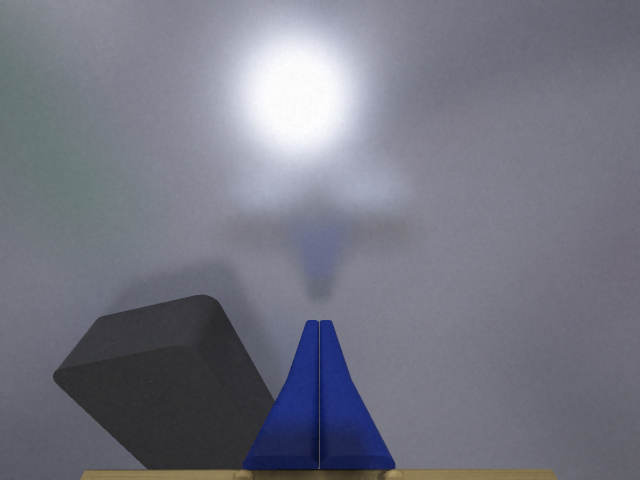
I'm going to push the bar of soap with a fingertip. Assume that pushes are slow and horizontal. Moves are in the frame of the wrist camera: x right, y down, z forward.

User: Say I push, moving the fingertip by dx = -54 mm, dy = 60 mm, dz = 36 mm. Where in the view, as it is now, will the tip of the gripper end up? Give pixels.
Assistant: (209, 433)

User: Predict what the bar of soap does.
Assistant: It slides, and turns clockwise by about 35° (seen from above).
